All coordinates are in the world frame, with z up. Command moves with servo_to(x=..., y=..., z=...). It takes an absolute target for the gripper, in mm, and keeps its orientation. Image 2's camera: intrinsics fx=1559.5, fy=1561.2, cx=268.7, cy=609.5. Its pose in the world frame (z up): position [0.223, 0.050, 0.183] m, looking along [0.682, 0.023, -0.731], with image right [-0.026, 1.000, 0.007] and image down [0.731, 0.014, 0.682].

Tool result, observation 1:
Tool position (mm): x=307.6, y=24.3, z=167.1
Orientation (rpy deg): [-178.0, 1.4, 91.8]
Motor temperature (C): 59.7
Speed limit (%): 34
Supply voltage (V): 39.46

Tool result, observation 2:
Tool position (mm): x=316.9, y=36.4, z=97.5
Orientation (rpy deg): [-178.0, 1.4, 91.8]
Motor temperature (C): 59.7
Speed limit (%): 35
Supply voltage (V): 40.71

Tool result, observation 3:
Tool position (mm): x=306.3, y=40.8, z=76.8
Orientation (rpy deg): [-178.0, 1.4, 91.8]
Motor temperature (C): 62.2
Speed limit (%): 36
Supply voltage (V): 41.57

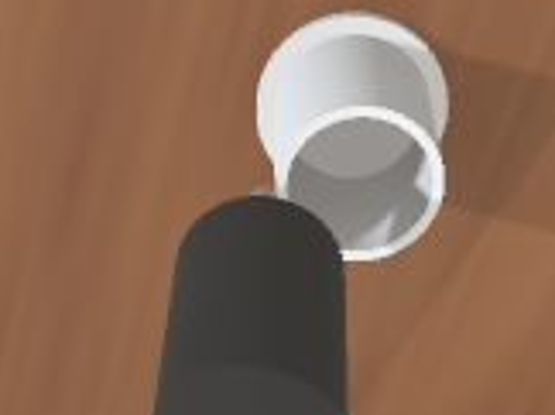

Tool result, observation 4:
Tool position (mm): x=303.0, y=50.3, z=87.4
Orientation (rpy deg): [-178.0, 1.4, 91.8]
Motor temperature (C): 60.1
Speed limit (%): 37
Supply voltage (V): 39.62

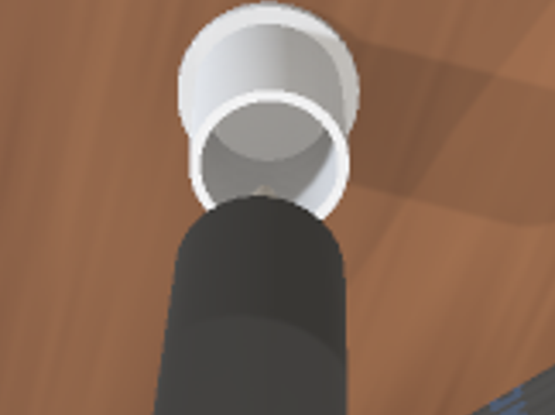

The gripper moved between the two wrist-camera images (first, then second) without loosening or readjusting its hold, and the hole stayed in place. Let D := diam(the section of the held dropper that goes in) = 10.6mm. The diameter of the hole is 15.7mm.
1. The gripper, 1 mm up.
servo_to(x=303.0, y=50.3, z=88.4)

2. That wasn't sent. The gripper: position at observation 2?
x=316.9, y=36.4, z=97.5

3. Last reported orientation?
[-178.0, 1.4, 91.8]
